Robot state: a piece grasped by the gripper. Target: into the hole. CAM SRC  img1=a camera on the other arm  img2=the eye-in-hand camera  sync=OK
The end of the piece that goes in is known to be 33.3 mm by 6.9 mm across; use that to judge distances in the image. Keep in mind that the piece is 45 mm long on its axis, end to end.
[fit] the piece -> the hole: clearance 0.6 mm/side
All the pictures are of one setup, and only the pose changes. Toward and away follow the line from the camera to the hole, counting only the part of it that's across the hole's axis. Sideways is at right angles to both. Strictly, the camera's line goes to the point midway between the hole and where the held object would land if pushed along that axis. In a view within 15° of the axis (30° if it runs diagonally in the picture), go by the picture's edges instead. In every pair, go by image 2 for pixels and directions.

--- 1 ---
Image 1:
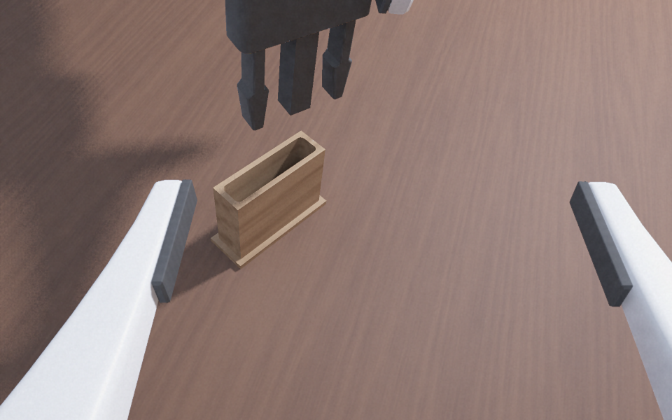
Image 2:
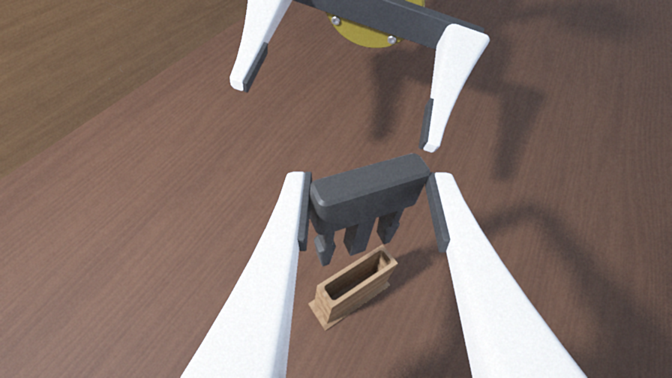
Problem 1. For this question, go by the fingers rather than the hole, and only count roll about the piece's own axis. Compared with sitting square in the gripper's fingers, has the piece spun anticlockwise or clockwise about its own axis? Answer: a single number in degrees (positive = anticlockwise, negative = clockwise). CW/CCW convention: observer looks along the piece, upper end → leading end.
24
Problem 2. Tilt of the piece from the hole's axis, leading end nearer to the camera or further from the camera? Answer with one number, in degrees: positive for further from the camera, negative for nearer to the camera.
-2
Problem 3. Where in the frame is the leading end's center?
(354, 246)

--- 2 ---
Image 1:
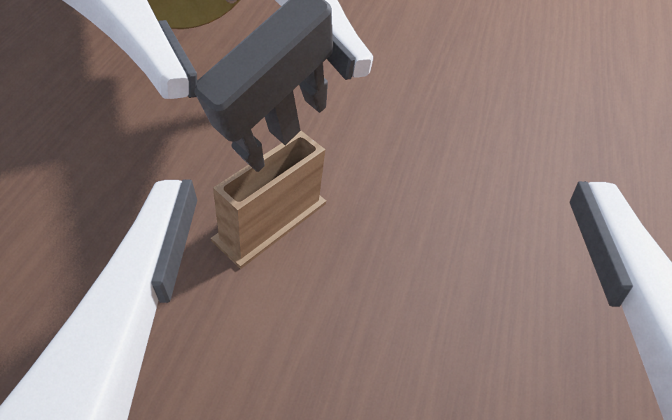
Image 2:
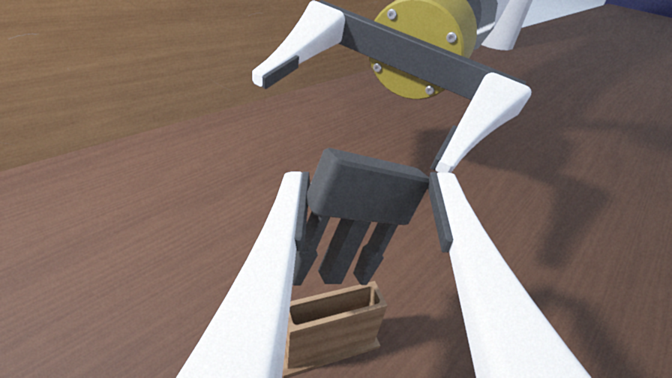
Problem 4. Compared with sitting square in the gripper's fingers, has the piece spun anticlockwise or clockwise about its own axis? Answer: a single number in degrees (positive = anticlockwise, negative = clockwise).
26
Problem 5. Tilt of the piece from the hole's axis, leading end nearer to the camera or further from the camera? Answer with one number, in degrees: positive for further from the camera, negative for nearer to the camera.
-17
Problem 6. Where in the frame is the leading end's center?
(328, 278)

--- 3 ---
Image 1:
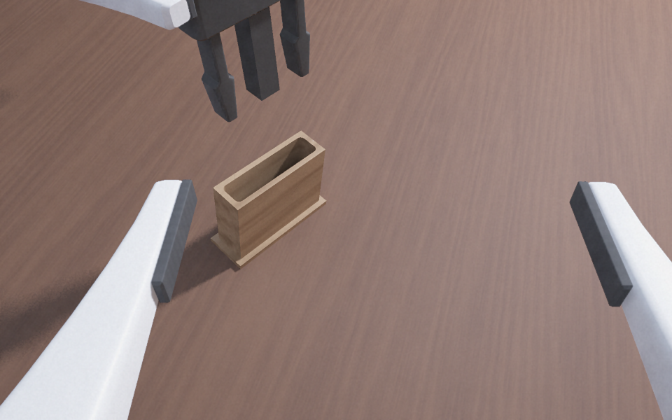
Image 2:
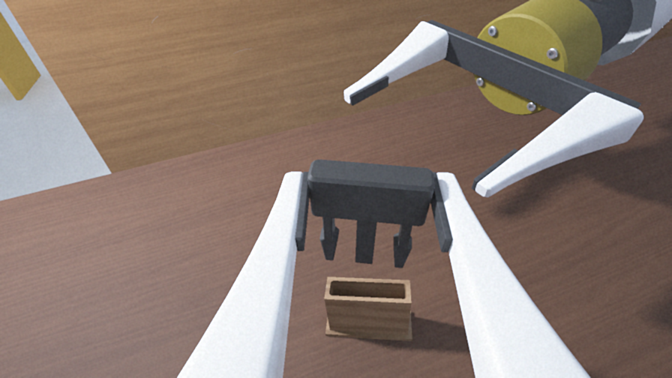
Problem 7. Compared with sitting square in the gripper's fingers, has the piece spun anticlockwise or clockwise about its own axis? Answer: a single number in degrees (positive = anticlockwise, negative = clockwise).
-7
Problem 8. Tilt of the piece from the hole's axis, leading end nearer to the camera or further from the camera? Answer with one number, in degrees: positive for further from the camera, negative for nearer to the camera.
6
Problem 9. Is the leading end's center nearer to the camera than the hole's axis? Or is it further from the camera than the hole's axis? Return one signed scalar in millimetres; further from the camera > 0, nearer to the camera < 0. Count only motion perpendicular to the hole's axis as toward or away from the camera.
-4
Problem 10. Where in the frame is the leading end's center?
(364, 256)

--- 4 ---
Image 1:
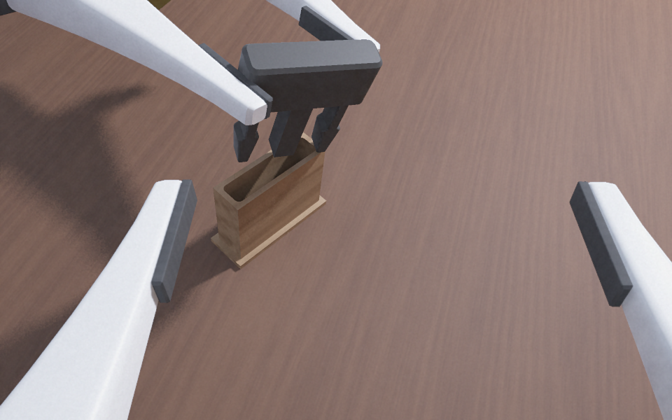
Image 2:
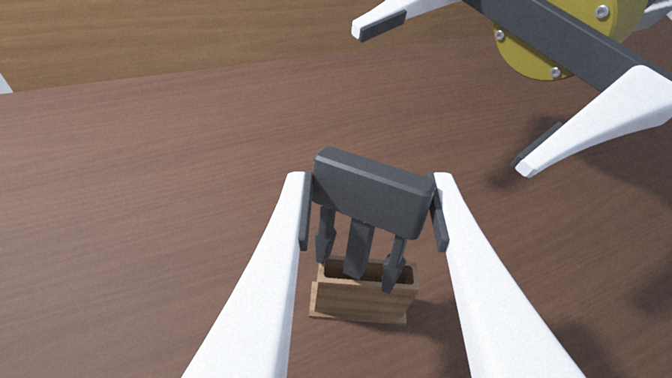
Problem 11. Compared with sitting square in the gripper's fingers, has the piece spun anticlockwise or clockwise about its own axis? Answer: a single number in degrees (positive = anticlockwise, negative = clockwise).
-25
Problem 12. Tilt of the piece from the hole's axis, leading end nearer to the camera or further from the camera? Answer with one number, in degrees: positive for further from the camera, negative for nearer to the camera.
-14
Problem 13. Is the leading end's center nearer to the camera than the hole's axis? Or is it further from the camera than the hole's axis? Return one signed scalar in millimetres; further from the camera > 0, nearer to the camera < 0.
-4
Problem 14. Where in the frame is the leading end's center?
(354, 271)

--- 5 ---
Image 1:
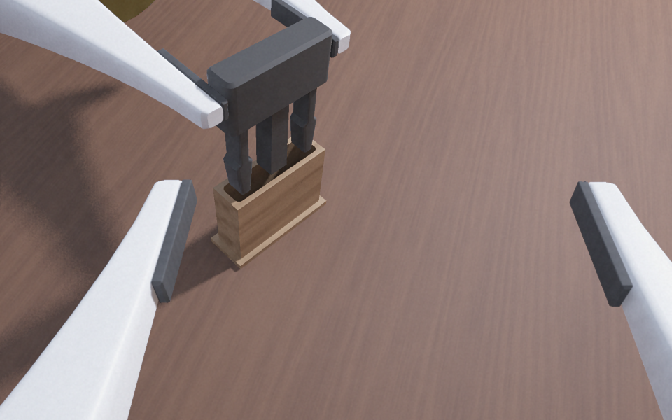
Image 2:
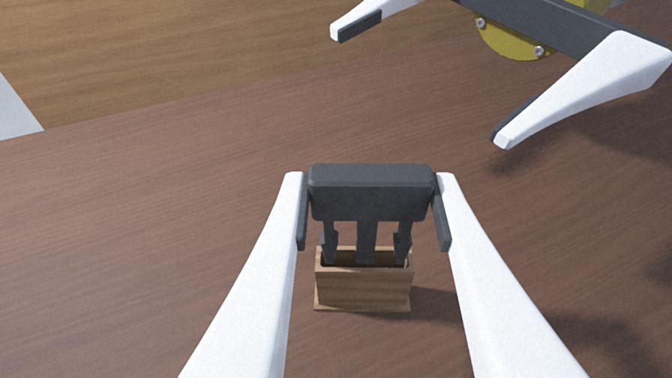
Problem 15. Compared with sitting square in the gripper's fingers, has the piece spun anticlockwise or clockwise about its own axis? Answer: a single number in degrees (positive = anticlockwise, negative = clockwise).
0
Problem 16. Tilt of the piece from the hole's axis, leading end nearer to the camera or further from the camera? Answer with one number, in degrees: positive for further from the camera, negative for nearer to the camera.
0
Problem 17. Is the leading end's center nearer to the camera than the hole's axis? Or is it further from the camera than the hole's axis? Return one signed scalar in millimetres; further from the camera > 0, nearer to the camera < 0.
0
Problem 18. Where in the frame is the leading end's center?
(364, 256)
